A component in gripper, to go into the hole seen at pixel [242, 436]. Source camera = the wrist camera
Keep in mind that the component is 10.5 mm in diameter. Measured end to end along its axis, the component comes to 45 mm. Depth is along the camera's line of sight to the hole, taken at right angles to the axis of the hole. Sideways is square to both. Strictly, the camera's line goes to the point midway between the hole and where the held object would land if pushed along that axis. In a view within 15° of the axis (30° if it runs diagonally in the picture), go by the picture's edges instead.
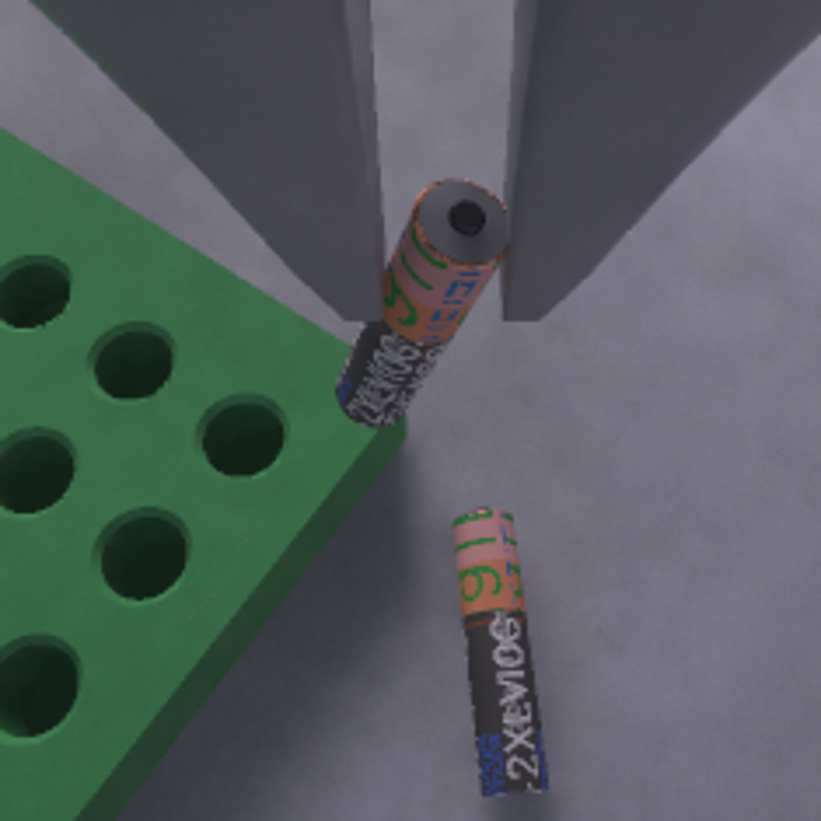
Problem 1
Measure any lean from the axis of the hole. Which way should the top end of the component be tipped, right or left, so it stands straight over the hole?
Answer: It should be tipped left.
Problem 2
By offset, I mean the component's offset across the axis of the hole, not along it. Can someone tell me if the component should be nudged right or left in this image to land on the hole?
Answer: It should be nudged left.
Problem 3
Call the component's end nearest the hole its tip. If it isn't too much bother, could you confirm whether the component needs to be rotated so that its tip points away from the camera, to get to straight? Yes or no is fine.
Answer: No
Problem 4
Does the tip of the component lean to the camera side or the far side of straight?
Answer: It leans to the far side, by 7°.
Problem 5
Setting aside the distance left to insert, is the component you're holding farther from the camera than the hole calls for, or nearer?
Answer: Nearer
